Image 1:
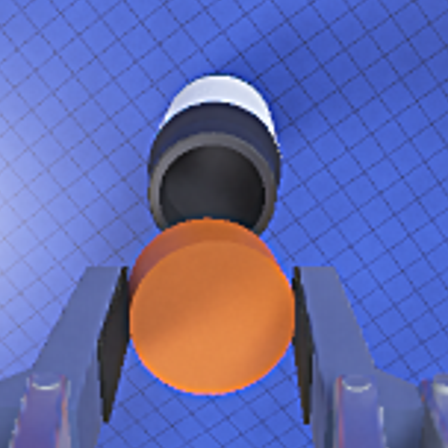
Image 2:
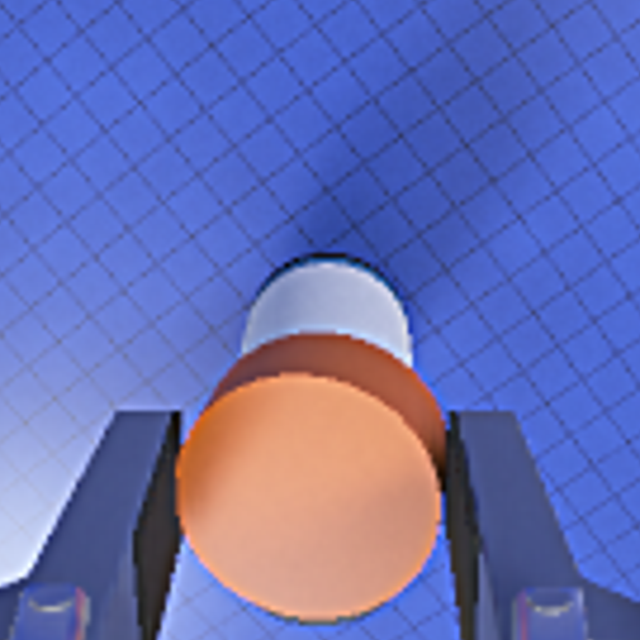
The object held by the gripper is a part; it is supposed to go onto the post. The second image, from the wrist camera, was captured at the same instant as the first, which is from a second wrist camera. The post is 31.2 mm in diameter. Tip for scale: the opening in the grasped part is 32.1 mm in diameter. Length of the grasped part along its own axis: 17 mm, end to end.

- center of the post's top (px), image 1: [212, 196]
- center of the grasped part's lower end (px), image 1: [205, 292]
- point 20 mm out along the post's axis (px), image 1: [209, 220]
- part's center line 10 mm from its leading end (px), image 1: [209, 308]
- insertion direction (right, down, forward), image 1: [0.00, -0.33, 0.94]
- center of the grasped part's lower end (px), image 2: [325, 449]
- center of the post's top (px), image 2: [317, 546]
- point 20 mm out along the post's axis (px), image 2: [314, 611]
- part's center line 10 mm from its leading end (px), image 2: [314, 479]
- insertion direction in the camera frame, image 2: [0.00, -0.38, 0.92]
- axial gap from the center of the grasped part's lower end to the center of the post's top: 9.2 mm
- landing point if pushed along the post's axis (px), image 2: [326, 424]
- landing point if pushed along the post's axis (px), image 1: [206, 278]

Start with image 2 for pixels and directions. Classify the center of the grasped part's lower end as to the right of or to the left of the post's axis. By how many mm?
0.6 mm right

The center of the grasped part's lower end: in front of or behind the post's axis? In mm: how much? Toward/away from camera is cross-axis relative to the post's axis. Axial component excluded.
21.3 mm in front

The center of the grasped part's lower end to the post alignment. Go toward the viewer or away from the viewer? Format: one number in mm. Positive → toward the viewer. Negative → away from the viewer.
-21.3
